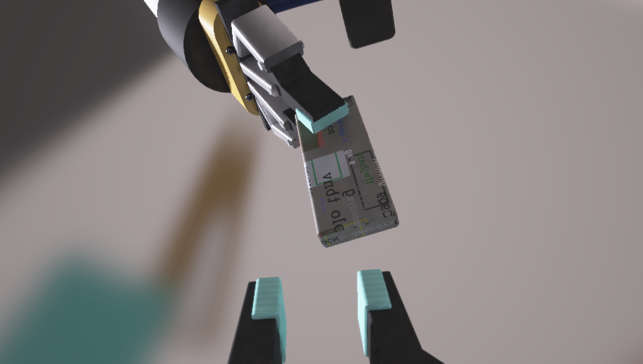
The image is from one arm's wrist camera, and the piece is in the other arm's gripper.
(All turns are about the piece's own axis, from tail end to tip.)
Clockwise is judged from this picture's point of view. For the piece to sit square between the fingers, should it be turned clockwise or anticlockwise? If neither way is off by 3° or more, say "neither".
clockwise
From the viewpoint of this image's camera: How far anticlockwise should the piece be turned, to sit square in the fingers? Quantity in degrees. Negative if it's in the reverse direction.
-5
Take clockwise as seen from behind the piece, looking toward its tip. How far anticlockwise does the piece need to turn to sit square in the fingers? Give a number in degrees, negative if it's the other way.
+5
